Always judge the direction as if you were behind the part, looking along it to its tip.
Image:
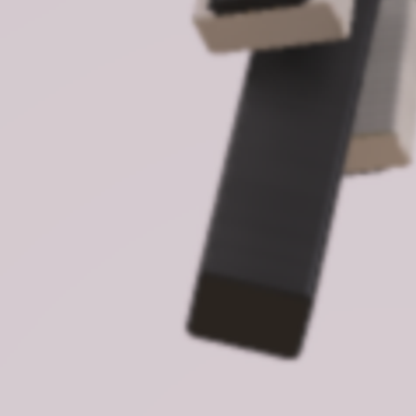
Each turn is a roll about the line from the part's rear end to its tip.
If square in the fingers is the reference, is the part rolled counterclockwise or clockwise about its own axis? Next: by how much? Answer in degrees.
27.7 deg counterclockwise
